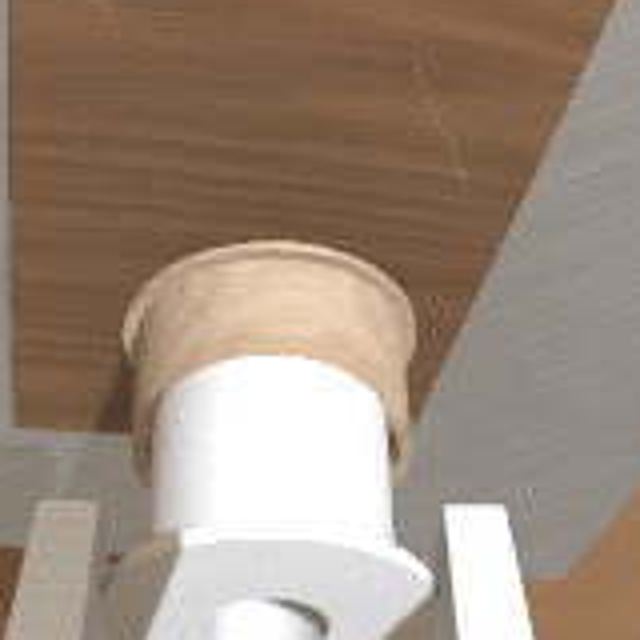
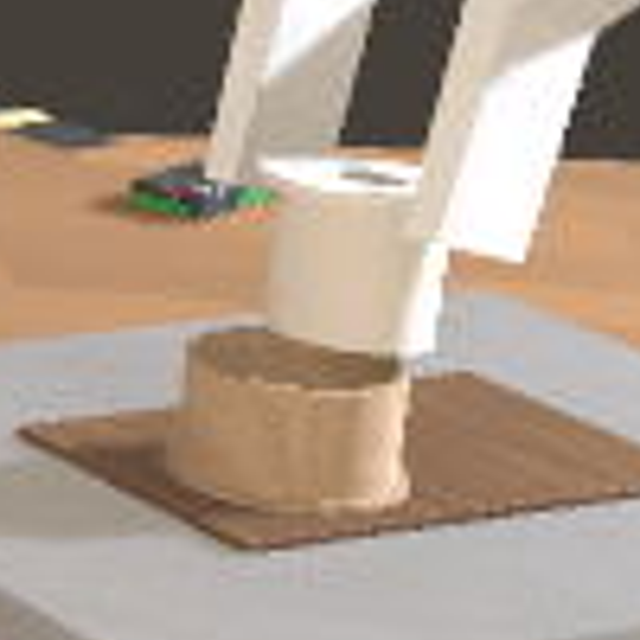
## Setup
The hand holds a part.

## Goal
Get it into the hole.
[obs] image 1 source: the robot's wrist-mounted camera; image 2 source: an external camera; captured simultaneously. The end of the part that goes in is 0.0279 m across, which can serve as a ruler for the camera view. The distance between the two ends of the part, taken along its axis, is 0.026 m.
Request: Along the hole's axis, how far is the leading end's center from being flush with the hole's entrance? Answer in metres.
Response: 0.003 m
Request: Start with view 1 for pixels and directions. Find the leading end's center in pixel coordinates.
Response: (270, 430)
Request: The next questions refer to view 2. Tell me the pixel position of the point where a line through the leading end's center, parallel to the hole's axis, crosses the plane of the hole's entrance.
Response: (344, 349)
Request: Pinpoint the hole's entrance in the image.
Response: (297, 359)
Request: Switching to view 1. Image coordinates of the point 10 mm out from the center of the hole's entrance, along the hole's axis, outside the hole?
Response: (272, 529)
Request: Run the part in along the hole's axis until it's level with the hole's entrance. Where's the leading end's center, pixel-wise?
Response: (269, 410)
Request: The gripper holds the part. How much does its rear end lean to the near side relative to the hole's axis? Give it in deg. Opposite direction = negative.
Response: +5
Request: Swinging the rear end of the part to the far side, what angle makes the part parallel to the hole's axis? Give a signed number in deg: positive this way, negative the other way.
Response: +5
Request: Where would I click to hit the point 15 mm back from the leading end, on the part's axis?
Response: (269, 537)
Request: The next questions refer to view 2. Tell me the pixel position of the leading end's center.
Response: (346, 333)
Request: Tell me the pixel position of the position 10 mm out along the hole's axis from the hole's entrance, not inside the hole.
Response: (304, 301)
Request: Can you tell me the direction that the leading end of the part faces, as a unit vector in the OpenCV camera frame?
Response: [-0.11, 0.98, 0.18]
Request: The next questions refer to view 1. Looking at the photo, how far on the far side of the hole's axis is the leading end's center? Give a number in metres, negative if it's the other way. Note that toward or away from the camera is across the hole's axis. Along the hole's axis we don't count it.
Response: -0.012
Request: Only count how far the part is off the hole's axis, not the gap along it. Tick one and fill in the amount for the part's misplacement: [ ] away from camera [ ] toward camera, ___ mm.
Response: Toward camera, 12 mm
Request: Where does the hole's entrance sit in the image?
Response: (271, 460)
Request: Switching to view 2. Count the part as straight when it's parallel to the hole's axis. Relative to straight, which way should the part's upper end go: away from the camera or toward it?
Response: Its upper end should go toward the camera.
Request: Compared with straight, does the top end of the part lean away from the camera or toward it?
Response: away
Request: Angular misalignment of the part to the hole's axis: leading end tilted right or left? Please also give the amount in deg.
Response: 2° left
